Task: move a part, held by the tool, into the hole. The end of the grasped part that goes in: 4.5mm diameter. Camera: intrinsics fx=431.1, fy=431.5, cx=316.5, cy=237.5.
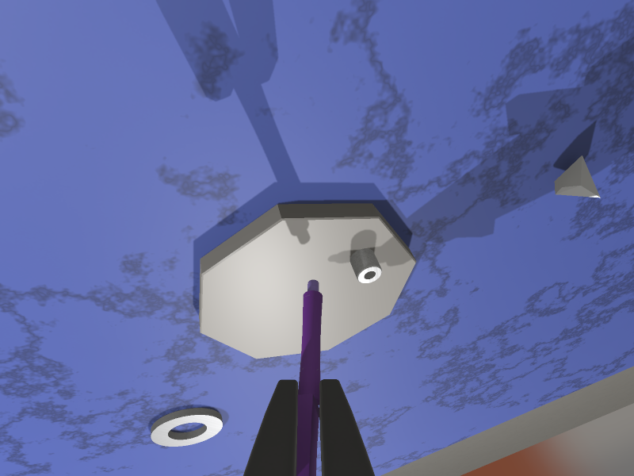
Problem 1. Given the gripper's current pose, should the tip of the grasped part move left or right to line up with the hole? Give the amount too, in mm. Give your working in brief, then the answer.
Leading end at [313, 283], hole at [369, 275]
Gap along the axis ≈ 1.3 mm
Pushed straight in, it lands at [312, 280]
Its miss has a component of 55.4 px left
Scale that way ≈ 2.48 px/mm
Offset = 55.4 / 2.48 = 22.3 mm
Answer: 22.3 mm right
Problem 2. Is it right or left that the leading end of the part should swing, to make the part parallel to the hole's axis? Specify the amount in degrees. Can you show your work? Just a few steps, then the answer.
Leading end at [313, 283]
50 mm back along its center line: [308, 409]
If it were straight, that would be at [352, 404]
The difference has a component of 42.0 px left
At about 3.19 px/mm, that's 42.0 / 3.19 = 13.2 mm
Its back end leans asin(13.2 / 50) = 15° that way, so its leading end points right
Answer: 15 deg left
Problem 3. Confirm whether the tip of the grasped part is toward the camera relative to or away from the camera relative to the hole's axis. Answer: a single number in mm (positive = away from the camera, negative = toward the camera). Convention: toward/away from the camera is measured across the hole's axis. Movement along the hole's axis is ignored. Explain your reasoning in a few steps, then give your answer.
Leading end at [313, 283], hole at [369, 275]
Gap along the axis ≈ 1.3 mm
Pushed straight in, it lands at [312, 280]
Its miss has a component of 15.4 px toward the camera
Scale that way ≈ 1.49 px/mm
Offset = 15.4 / 1.49 = 10.3 mm
Answer: -10.3
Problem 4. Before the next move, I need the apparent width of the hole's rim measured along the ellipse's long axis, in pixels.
12
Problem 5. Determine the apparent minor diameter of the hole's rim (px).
7
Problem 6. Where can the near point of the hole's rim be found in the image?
[368, 271]
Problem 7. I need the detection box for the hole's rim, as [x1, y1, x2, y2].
[364, 271, 375, 279]
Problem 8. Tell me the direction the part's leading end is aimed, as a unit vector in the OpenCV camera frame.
[0.02, -0.72, 0.70]
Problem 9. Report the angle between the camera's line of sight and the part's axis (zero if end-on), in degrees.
52
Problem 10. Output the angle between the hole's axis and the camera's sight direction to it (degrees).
54
